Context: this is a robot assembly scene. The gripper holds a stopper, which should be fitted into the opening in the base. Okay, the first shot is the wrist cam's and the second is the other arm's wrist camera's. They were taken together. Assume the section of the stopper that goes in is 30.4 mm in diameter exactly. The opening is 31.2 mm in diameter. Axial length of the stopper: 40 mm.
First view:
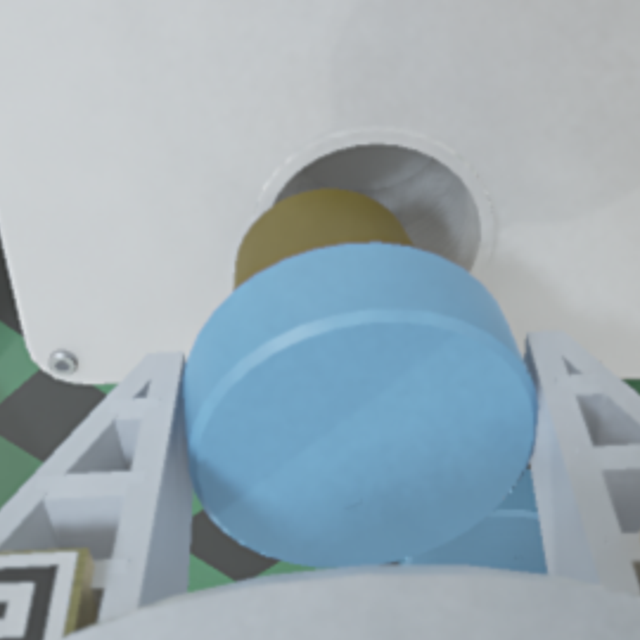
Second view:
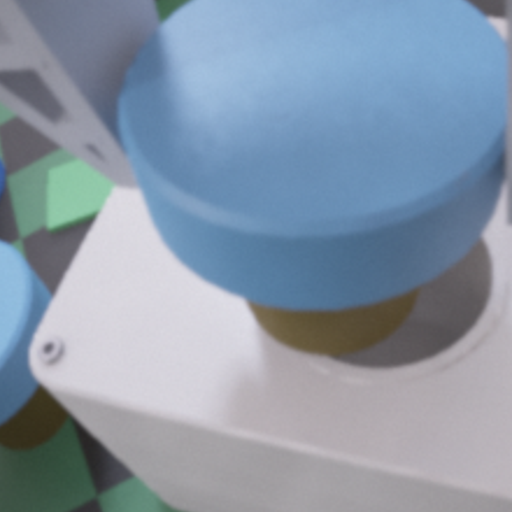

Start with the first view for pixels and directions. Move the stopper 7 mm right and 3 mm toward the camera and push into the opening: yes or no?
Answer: No. Swing the stopper's rear end 6.9° left, pivoting on its leading end. Then make that move, and slide it straight in.
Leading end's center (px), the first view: (323, 266)
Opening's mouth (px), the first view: (372, 240)
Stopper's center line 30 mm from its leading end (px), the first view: (355, 403)
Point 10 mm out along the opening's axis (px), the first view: (376, 282)
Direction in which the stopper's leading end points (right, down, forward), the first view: [-0.14, -0.68, 0.72]
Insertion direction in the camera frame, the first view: [-0.02, -0.69, 0.73]
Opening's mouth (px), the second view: (386, 274)
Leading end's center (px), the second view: (331, 277)
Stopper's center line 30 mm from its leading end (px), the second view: (321, 132)
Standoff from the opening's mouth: 2 mm
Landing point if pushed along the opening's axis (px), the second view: (333, 283)
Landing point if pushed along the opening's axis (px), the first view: (322, 259)

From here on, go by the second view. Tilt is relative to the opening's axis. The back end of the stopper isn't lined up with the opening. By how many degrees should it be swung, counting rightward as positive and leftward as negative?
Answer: -6.3°
